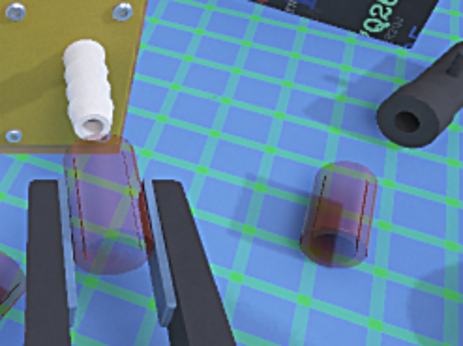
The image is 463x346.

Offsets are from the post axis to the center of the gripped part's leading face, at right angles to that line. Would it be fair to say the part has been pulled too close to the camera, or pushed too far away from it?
pulled
